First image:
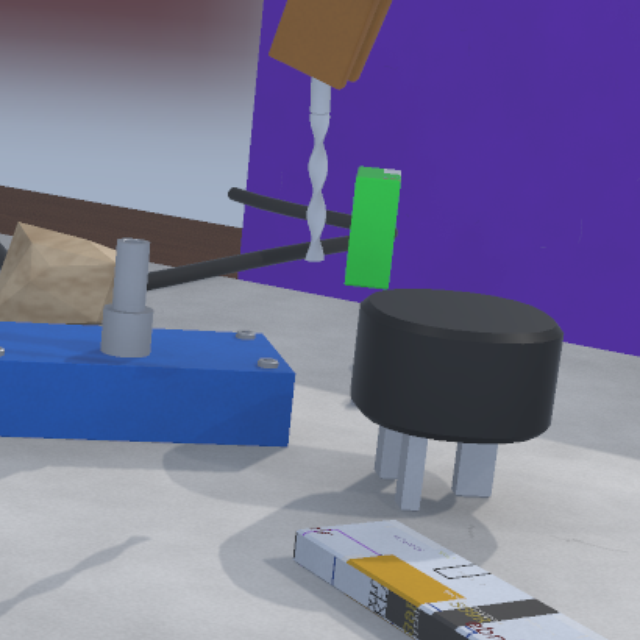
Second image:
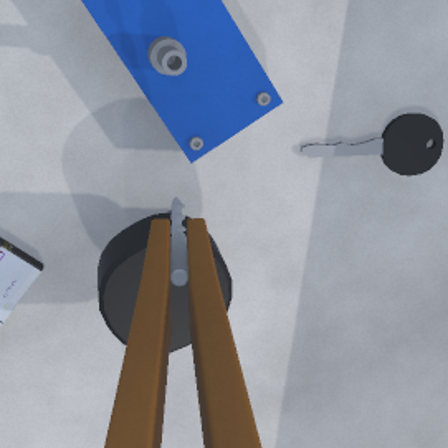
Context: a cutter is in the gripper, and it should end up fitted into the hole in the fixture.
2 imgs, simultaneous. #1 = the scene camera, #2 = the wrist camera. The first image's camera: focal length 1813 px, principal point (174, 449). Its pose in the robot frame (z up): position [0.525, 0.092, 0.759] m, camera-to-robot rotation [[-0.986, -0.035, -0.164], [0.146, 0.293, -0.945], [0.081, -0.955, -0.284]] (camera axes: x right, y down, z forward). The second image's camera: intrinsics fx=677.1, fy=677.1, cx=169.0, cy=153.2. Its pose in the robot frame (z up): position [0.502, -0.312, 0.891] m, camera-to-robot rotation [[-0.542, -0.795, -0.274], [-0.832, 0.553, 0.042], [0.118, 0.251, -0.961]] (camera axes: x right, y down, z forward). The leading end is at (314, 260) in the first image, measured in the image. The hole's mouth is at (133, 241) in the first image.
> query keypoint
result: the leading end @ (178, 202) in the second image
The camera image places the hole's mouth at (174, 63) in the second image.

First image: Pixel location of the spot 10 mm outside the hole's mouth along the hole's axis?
(136, 198)

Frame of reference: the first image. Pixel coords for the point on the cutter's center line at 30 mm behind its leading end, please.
(319, 126)

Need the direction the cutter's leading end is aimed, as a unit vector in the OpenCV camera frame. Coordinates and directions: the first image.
[-0.01, 0.92, 0.38]

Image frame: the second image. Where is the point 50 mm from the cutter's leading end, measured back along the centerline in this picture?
(179, 263)

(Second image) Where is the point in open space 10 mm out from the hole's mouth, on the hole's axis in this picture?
(178, 67)

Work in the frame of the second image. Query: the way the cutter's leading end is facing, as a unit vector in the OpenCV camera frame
[0.01, -0.23, 0.97]

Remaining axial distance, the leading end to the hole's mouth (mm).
2 mm

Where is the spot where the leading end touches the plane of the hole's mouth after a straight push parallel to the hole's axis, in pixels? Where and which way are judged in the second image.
(177, 200)

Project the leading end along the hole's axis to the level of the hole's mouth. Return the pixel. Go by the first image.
(313, 269)

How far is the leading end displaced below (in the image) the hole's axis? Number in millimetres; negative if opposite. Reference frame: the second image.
44

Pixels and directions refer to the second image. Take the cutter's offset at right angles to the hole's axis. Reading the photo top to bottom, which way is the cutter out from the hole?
Toward the bottom

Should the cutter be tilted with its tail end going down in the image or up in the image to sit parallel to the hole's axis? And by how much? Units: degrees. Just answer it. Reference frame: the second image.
down, 1°

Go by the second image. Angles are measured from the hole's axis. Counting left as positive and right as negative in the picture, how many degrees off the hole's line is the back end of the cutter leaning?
7°

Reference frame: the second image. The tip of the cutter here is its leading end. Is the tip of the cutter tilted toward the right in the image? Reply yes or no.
yes
